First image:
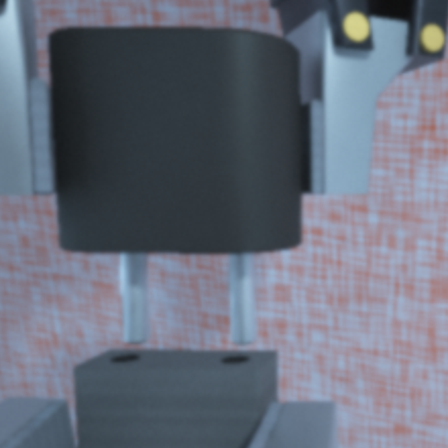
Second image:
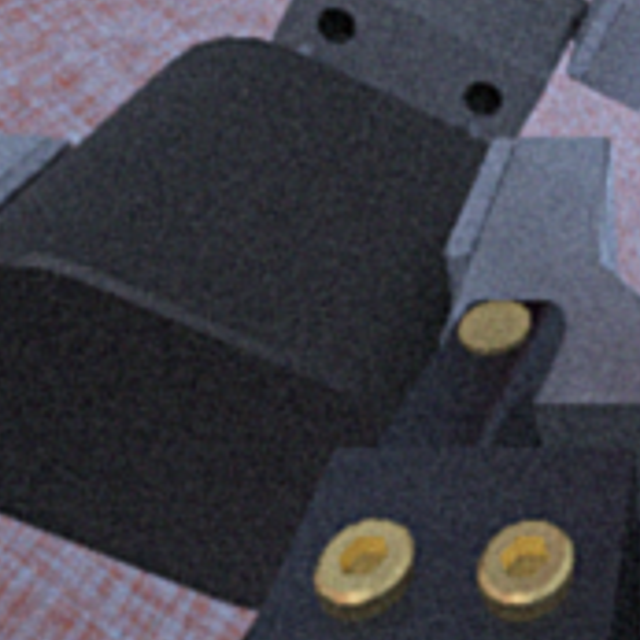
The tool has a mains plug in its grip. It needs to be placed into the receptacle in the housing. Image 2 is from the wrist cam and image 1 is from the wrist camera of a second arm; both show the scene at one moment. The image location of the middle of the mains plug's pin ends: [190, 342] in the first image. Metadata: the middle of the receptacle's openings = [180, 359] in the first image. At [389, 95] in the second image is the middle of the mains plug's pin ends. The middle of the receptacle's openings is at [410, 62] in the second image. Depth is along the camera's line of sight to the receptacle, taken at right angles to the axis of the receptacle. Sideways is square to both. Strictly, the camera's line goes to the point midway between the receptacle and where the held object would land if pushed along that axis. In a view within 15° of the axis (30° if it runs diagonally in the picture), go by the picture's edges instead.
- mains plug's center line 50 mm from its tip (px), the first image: [181, 54]
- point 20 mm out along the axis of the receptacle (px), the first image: [176, 243]
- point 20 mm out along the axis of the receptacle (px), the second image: [349, 156]
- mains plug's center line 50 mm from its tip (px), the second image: [168, 431]
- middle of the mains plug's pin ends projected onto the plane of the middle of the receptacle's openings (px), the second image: [395, 87]
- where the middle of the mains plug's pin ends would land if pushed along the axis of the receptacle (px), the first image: [190, 352]

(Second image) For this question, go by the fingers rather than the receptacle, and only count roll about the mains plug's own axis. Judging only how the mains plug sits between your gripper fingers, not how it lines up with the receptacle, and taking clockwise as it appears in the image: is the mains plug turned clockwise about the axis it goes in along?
Yes

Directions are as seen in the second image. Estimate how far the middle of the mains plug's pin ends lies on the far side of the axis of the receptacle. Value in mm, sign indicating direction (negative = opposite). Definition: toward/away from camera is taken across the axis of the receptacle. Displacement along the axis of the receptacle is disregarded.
4

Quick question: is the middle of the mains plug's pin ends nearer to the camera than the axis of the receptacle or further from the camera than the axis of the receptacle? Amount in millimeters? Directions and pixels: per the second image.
further, 4 mm

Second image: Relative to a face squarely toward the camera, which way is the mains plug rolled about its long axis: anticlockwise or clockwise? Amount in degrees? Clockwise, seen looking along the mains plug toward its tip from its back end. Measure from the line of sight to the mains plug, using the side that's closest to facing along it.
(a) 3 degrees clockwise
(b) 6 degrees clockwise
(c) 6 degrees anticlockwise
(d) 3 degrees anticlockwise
c

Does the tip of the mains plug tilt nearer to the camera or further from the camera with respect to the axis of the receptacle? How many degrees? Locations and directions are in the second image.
0 degrees

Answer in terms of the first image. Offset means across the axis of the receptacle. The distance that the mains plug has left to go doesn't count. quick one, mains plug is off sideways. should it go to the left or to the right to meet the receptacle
to the left

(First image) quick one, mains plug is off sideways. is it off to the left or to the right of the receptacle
to the right
